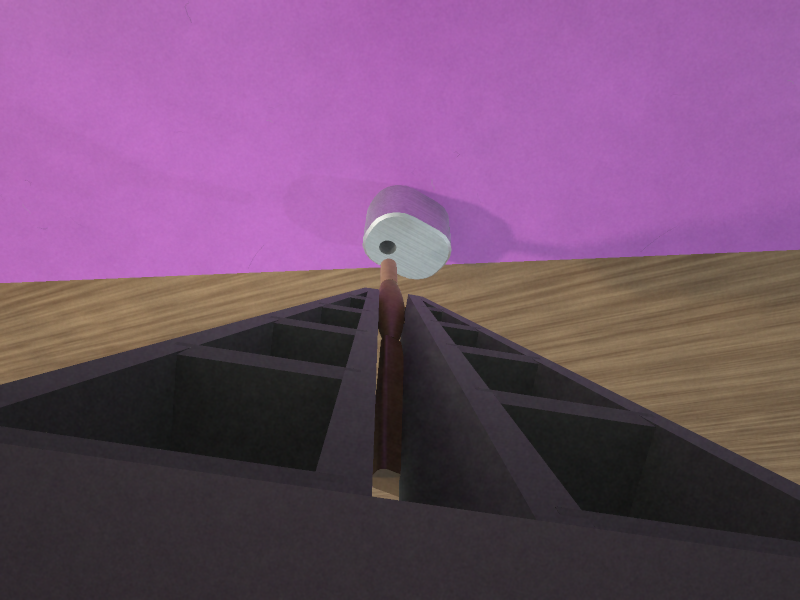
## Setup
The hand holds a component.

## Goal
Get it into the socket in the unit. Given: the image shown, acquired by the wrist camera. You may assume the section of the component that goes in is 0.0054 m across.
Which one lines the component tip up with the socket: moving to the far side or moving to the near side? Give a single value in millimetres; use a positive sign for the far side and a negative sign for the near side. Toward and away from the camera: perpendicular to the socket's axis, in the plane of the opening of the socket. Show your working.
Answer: Tip at [388, 264], socket at [387, 247]
Gap along the axis ≈ 11.8 mm
Pushed straight in, it lands at [390, 243]
Its miss has a component of 4.5 px to the near side
Scale that way ≈ 2.28 px/mm
Offset = 4.5 / 2.28 = 2.0 mm
So: 2.0
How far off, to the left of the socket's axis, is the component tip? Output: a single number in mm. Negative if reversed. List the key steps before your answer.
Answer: Tip at [388, 264], socket at [387, 247]
Gap along the axis ≈ 11.8 mm
Pushed straight in, it lands at [390, 243]
Its miss has a component of 2.1 px right
Scale that way ≈ 2.83 px/mm
Offset = 2.1 / 2.83 = 0.7 mm
So: -0.7
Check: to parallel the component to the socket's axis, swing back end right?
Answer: no
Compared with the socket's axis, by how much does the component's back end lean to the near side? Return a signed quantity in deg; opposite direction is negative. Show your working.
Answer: If it were straight, the component would be seen about 39° from end-on
It's seen about 28° from end-on
Its back end leans 39 - 28 = 11° to the near side, so its tip points to the far side
So: 11
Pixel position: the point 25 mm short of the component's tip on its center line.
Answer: [389, 305]
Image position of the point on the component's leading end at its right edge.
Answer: [395, 264]
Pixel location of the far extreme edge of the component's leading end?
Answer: [388, 270]
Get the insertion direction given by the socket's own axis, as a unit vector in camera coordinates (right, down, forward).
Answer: [0.05, -0.68, 0.73]
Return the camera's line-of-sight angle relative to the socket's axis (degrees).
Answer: 37
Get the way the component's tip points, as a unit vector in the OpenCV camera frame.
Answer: [-0.02, -0.53, 0.85]
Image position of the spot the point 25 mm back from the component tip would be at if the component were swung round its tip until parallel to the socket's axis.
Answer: [384, 317]
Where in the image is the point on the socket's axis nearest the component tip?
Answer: [385, 268]
